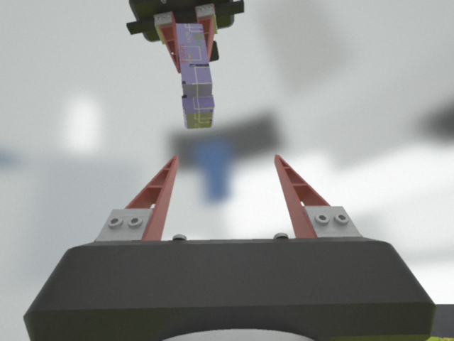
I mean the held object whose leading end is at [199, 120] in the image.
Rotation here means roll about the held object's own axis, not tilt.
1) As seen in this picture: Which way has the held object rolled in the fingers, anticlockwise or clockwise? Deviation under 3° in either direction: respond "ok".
Clockwise
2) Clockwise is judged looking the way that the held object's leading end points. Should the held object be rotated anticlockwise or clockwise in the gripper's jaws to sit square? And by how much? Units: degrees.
12° clockwise
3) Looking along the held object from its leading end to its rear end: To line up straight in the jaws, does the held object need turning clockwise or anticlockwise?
Anticlockwise
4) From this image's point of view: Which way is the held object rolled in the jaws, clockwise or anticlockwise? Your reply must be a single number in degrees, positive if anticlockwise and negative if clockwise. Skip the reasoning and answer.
-12
